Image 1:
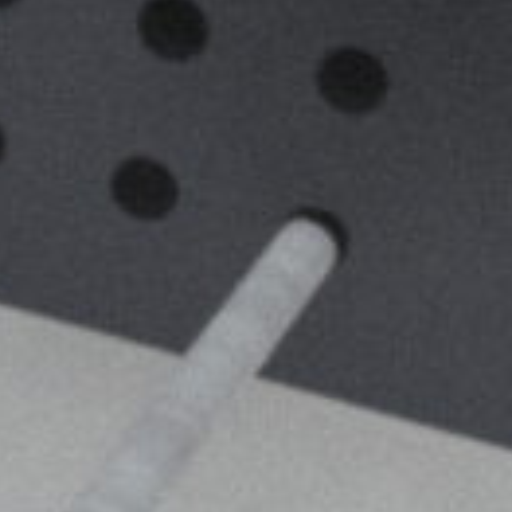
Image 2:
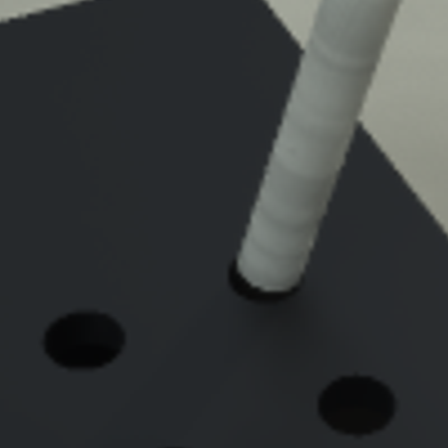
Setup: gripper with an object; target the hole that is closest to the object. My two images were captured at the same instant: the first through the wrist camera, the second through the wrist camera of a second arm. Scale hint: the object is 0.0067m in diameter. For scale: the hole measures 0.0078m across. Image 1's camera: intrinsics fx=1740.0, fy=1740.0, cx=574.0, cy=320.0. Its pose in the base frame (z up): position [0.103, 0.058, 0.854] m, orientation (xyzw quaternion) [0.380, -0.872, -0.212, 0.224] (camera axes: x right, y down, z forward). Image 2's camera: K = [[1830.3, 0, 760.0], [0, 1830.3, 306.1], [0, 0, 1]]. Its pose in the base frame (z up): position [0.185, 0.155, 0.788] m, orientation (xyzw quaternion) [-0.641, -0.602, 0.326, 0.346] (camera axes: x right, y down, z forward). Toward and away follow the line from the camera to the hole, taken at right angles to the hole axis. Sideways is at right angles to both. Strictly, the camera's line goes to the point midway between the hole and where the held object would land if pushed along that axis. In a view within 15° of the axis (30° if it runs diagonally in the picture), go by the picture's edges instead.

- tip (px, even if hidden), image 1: [308, 244]
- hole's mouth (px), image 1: [315, 238]
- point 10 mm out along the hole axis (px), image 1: [295, 279]
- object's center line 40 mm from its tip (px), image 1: [145, 466]
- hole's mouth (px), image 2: [265, 275]
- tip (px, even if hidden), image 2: [269, 268]
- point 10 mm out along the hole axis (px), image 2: [265, 209]
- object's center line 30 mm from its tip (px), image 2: [336, 73]
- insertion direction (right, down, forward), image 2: [-0.20, 0.65, 0.73]
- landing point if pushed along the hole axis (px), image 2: [269, 277]
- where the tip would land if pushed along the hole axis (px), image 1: [311, 239]
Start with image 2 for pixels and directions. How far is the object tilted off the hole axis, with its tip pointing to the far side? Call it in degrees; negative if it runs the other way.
+3
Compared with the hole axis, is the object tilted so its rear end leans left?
no
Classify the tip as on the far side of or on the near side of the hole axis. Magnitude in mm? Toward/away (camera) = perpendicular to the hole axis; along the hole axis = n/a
0 mm
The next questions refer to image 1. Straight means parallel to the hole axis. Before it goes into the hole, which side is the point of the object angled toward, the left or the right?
It's angled toward the right.
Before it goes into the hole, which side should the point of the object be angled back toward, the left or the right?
It should be angled back toward the left.
